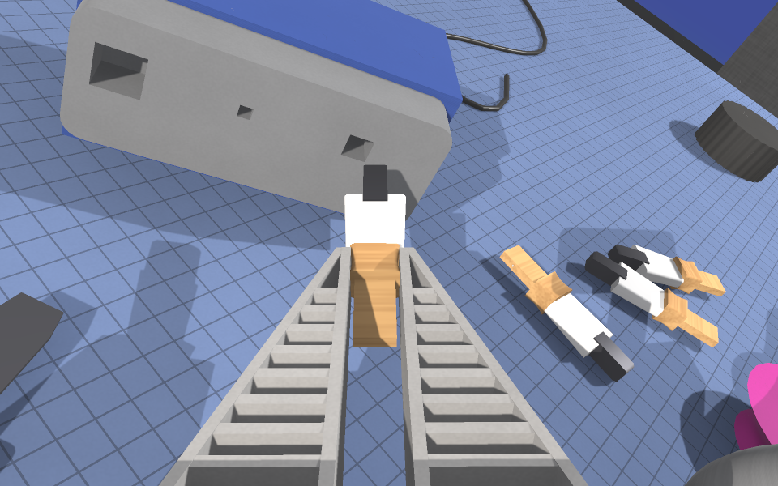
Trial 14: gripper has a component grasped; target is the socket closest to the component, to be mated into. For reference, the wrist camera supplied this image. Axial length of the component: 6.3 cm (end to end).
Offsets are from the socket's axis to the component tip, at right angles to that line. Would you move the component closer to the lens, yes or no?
Yes
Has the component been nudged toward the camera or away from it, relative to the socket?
Away from it
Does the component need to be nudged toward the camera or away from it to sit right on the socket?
Toward it
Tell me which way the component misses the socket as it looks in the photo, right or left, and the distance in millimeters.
Right, 4.9 millimeters
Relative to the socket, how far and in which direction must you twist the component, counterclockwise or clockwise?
Twist it 23° clockwise.
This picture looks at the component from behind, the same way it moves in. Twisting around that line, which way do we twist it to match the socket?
Clockwise.
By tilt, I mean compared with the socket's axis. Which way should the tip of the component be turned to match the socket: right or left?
Left
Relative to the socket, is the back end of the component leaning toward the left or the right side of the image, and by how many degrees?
Toward the left side, 3 degrees
